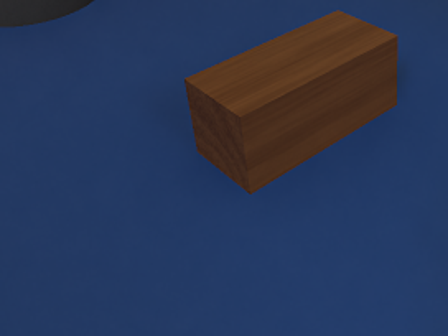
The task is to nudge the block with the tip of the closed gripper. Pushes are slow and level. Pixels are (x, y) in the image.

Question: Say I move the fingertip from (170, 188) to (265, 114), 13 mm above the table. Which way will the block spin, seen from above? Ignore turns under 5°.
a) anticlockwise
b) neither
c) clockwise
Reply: b
